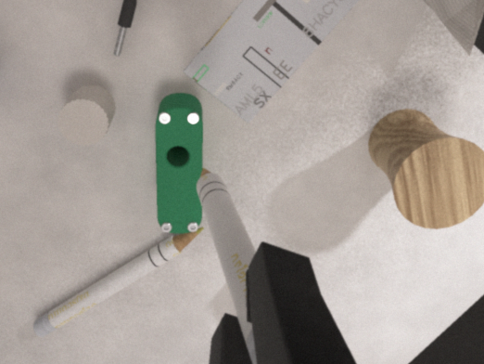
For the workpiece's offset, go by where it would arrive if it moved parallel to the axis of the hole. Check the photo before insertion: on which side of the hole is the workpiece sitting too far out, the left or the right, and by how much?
The right, 13.5 mm

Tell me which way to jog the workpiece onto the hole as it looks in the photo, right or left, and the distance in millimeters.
Left, 13.5 millimeters

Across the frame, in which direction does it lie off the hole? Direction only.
right

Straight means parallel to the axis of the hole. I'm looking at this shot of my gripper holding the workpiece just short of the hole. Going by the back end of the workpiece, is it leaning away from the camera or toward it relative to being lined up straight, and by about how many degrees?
Toward the camera, 6°

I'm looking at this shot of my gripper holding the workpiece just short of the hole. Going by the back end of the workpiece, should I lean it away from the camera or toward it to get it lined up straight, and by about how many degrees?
Away from the camera, 6°

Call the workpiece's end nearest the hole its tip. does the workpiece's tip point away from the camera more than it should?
yes

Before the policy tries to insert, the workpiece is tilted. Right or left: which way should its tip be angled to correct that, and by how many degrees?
Right, 7 degrees

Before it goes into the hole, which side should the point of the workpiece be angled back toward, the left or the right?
It should be angled back toward the right.

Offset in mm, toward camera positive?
15.6 mm

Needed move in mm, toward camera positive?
-15.6 mm

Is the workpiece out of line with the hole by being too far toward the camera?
Yes
